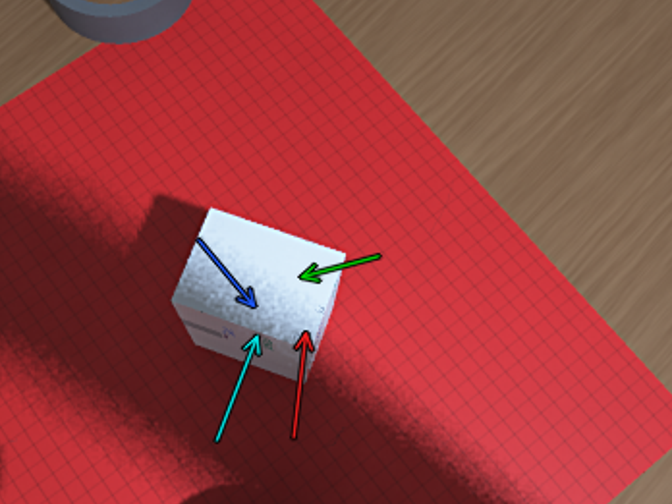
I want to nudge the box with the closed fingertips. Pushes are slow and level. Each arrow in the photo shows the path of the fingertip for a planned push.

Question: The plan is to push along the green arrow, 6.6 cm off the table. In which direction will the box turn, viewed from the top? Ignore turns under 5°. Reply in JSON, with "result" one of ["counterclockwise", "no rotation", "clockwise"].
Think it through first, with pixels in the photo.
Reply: The push goes from (378, 256) to (301, 277).
In the photo, it goes mostly left.
The center of mass is at (262, 303). Projected to the push's height, it's at (260, 288).
The push's line passes through the center of mass.
Pushing left, through the center of mass, slides it with almost no turn.
Answer: {"result": "no rotation"}
